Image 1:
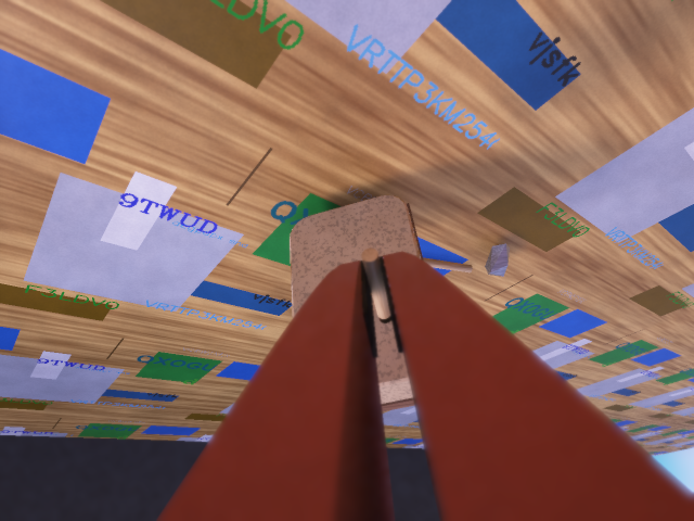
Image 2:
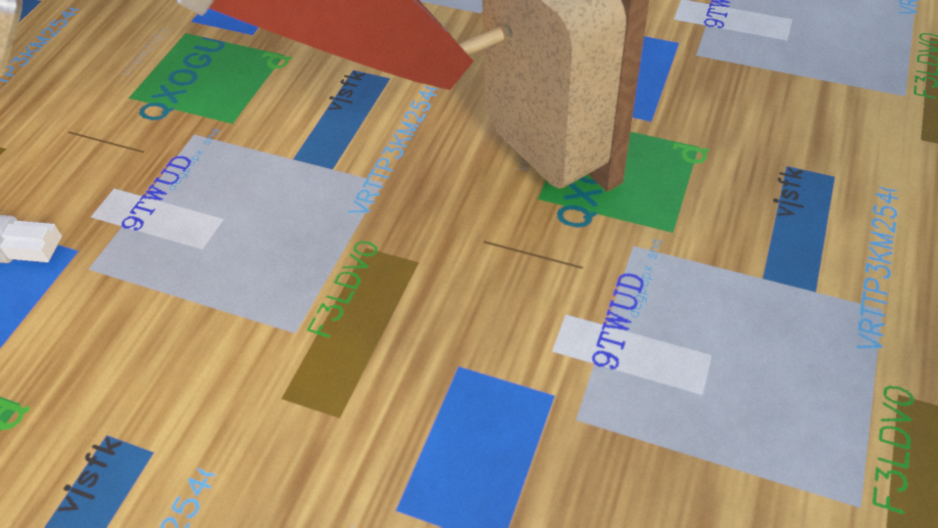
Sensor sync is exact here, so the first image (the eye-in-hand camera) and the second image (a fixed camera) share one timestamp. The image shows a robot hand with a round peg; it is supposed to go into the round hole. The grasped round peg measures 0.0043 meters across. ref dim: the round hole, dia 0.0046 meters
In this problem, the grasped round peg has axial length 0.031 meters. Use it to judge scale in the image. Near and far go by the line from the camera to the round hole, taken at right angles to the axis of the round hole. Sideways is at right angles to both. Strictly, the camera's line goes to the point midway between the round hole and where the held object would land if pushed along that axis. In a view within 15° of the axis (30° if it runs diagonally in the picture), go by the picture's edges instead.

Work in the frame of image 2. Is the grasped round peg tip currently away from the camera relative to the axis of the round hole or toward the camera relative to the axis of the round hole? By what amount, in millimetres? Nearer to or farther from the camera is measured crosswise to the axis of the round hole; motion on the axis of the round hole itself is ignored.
away, 0.1 mm
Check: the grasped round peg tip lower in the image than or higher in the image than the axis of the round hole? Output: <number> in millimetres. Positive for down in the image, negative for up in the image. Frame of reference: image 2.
-0.1
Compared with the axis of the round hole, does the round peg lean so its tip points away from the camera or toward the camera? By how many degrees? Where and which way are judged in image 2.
toward, 6°
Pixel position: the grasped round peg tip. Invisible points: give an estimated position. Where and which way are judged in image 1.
(384, 313)
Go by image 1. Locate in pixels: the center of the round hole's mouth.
(385, 316)
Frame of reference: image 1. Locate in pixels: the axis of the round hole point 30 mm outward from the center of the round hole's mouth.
(362, 271)
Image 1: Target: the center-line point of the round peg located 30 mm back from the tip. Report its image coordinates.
(370, 258)
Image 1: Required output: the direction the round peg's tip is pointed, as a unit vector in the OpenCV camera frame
[0.17, 0.58, 0.80]
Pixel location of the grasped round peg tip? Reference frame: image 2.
(500, 33)
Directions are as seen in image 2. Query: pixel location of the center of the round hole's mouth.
(508, 30)
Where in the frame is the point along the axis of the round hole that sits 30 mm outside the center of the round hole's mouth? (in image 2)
(428, 68)
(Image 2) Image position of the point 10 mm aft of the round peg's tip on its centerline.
(472, 45)
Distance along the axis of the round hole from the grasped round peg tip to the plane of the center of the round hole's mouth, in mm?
2.9 mm
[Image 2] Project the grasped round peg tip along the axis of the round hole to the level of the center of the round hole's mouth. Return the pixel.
(508, 30)
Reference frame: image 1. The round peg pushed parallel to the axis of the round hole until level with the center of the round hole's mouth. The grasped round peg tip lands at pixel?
(386, 316)
